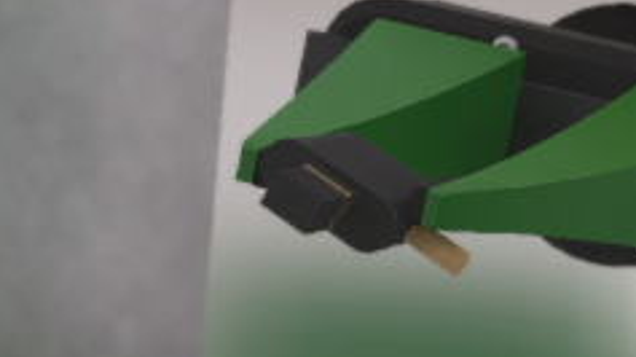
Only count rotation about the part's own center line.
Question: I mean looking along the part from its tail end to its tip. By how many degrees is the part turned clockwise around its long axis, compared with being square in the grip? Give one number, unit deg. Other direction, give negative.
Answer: -20.7
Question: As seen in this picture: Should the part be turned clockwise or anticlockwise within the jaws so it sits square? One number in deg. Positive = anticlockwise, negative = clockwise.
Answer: 20.7
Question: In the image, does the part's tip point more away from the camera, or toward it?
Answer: toward
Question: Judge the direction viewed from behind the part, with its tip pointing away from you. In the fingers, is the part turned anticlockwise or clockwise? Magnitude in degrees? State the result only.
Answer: anticlockwise, 20.7°
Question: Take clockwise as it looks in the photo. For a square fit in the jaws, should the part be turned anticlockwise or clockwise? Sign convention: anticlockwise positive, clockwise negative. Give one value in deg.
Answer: 20.7
